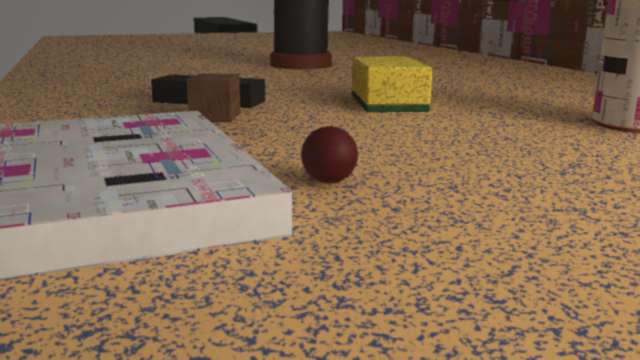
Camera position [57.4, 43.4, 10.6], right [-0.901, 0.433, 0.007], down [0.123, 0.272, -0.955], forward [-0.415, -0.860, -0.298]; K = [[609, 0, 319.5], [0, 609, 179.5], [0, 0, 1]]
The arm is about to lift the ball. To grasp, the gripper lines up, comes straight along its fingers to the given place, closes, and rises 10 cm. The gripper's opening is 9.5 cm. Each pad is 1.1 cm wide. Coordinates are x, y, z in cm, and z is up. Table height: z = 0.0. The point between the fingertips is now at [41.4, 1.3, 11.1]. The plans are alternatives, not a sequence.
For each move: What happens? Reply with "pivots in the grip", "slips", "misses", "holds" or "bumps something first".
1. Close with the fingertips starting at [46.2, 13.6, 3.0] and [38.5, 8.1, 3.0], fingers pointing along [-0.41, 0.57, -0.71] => misses
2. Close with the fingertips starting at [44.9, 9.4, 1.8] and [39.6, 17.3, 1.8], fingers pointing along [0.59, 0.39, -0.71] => holds
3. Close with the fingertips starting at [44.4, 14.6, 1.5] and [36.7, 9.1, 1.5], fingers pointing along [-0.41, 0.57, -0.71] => holds
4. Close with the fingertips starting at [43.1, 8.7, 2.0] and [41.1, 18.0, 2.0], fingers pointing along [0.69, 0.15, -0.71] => holds
